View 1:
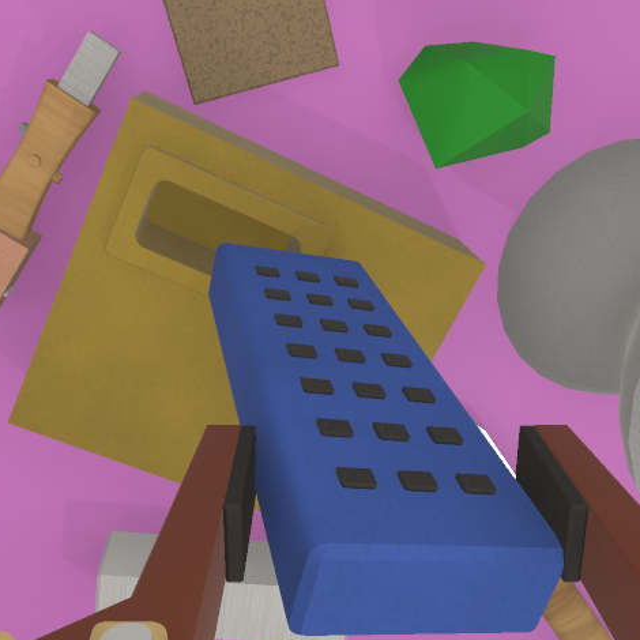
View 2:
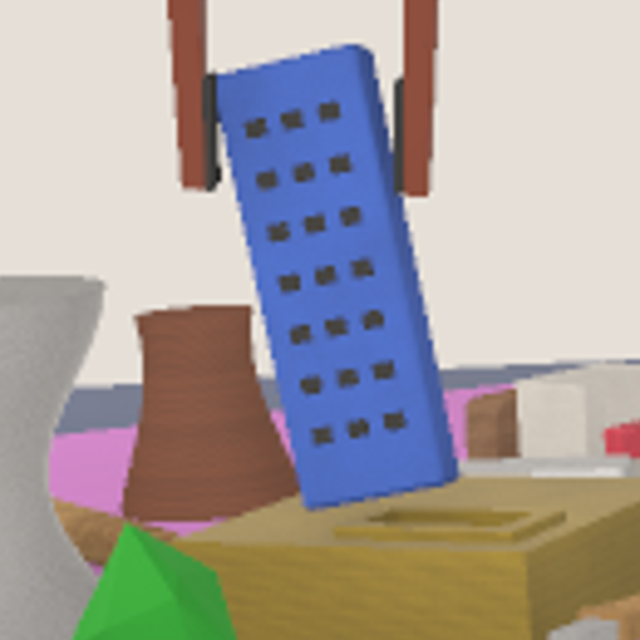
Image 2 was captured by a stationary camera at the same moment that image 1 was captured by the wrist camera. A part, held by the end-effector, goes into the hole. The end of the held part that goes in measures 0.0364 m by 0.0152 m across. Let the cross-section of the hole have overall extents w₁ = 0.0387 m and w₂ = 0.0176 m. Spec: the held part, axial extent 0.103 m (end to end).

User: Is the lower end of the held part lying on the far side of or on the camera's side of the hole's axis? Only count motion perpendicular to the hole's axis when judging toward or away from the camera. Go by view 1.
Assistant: Far side

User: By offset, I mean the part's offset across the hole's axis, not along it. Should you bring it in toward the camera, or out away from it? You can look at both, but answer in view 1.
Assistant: In toward the camera

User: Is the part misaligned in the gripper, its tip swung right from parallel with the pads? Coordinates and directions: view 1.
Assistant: No

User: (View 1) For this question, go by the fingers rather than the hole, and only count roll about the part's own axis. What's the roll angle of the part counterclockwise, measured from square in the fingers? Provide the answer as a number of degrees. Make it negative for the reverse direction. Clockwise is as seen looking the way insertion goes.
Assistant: -13

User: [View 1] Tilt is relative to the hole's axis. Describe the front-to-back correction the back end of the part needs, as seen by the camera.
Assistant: Leaning toward the camera

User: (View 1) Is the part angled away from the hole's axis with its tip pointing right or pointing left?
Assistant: Left

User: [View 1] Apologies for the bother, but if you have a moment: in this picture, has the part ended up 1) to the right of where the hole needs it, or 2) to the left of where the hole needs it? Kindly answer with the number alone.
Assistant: 1

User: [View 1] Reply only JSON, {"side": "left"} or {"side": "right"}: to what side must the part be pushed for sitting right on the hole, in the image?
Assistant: {"side": "left"}

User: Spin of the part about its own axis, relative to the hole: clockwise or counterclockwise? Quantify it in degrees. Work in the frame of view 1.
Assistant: Counterclockwise, 13 deg

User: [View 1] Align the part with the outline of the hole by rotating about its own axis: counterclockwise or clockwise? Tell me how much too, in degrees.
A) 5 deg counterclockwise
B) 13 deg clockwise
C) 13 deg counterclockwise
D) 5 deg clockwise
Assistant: B
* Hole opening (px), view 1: (219,242)
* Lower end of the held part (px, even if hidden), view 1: (285,279)
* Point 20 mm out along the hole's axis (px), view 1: (216,264)
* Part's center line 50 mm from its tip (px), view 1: (335,384)
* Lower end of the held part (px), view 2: (383,496)
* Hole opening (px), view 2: (448,517)
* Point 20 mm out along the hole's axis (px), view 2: (441,433)
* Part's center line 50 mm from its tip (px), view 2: (339,287)
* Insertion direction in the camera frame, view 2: [0.06, 0.95, 0.30]
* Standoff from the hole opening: 4.5 mm
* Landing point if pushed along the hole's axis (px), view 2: (385,514)
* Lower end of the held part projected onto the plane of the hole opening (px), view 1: (284,274)

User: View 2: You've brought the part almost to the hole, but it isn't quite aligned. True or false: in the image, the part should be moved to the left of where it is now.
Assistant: False

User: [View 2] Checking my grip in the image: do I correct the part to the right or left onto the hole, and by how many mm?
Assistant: Right, 15.1 mm
